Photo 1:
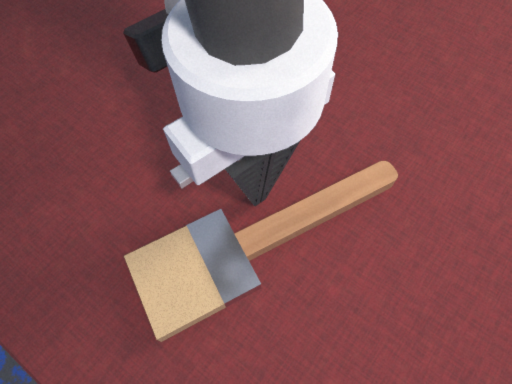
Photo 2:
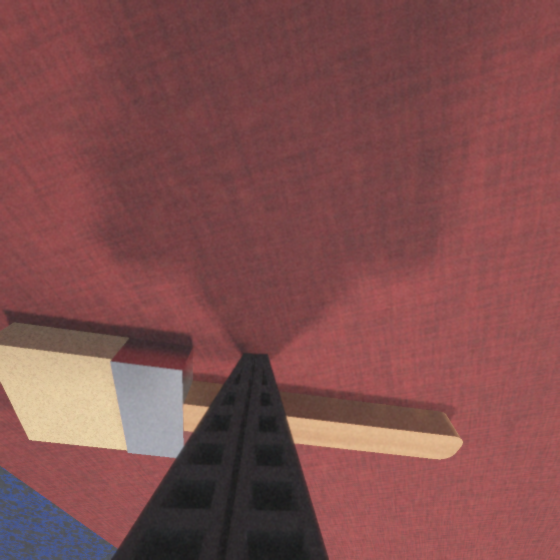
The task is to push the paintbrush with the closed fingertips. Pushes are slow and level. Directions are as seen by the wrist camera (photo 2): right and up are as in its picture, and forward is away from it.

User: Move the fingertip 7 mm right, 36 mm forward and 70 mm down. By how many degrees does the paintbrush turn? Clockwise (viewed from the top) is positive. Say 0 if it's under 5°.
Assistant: 36
